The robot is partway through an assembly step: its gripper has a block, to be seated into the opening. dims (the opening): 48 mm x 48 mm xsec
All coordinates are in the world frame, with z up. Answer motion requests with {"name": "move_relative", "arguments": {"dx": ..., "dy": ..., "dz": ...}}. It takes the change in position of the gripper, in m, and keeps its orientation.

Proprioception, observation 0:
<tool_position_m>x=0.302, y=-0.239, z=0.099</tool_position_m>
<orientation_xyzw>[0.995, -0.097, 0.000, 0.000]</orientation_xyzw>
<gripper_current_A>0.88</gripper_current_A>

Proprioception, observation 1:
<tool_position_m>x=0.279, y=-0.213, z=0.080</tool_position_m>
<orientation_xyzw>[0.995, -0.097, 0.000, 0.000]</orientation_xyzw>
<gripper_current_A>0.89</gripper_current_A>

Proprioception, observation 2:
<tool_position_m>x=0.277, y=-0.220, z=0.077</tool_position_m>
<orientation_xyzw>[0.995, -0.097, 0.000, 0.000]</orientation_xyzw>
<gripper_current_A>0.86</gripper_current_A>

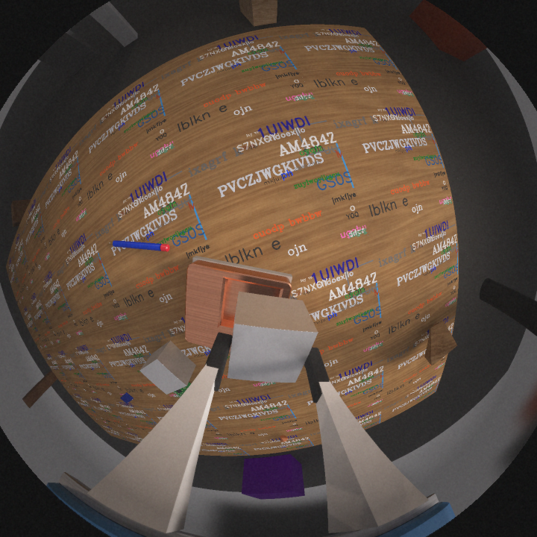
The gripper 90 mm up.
{"name": "move_relative", "arguments": {"dx": 0.000, "dy": 0.000, "dz": 0.090}}
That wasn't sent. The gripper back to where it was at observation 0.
{"name": "move_relative", "arguments": {"dx": 0.025, "dy": -0.019, "dz": 0.022}}
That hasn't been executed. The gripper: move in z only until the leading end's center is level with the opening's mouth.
{"name": "move_relative", "arguments": {"dx": 0.000, "dy": 0.000, "dz": -0.026}}
